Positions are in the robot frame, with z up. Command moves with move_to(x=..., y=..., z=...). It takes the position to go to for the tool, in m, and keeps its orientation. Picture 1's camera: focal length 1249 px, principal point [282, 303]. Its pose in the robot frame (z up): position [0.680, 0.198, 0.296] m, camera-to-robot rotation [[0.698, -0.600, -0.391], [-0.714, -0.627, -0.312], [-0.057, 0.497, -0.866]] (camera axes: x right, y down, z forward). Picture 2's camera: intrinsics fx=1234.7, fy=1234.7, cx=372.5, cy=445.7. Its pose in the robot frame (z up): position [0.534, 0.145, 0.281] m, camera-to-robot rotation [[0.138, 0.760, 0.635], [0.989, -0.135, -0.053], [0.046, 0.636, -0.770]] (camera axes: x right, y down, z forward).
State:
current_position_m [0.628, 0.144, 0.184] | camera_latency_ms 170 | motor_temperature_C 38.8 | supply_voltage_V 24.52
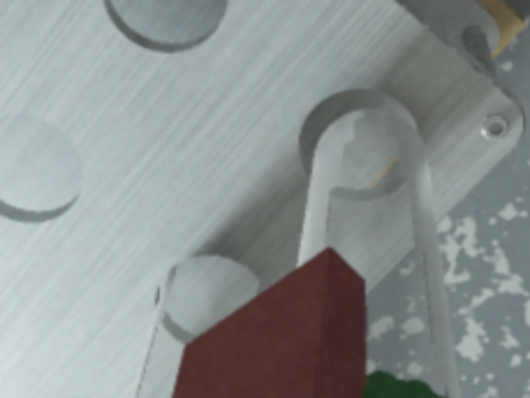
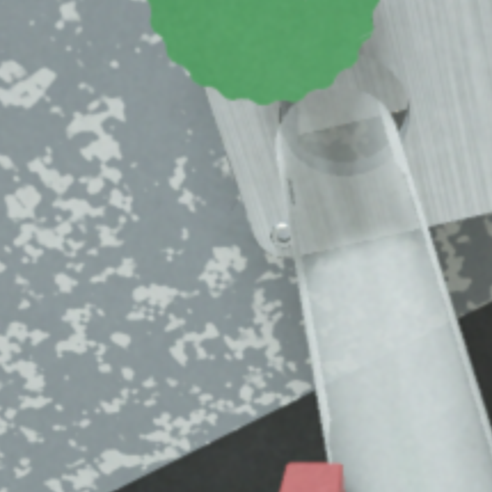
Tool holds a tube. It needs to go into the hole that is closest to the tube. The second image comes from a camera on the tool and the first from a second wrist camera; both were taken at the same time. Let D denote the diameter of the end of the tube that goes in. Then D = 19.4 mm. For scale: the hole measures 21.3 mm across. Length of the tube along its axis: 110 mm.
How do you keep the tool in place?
move_to(x=0.628, y=0.144, z=0.184)
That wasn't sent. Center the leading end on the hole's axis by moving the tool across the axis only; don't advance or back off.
move_to(x=0.627, y=0.146, z=0.184)
